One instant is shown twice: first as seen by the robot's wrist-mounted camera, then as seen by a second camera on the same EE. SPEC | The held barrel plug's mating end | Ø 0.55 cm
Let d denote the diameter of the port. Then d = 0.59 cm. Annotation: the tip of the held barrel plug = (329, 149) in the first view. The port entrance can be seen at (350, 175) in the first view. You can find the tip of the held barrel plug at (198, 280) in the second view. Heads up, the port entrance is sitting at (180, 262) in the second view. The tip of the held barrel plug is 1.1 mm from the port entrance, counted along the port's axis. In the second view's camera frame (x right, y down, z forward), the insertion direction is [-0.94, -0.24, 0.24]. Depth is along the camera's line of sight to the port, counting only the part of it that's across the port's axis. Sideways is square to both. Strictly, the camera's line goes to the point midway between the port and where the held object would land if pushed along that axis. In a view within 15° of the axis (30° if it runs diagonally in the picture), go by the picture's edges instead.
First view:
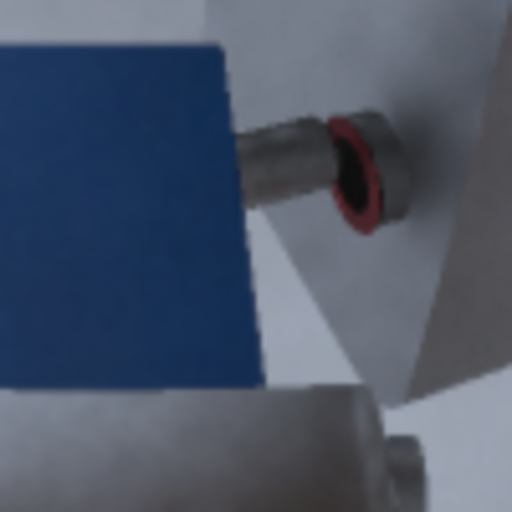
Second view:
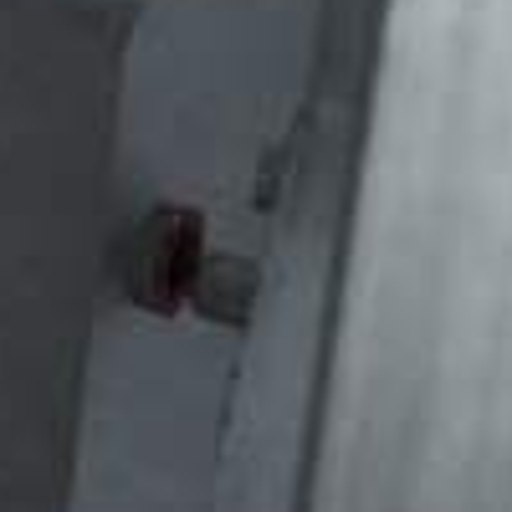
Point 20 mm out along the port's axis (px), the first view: (81, 247)
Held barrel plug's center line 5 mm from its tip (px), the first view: (265, 166)
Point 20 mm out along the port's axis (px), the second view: (417, 329)
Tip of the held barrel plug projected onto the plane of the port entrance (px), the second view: (185, 277)
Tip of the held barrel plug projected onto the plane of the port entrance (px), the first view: (344, 145)
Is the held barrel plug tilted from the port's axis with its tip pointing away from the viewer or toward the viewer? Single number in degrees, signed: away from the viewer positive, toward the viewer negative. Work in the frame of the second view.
0
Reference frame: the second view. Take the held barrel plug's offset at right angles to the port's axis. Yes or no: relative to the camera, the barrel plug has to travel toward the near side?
Yes
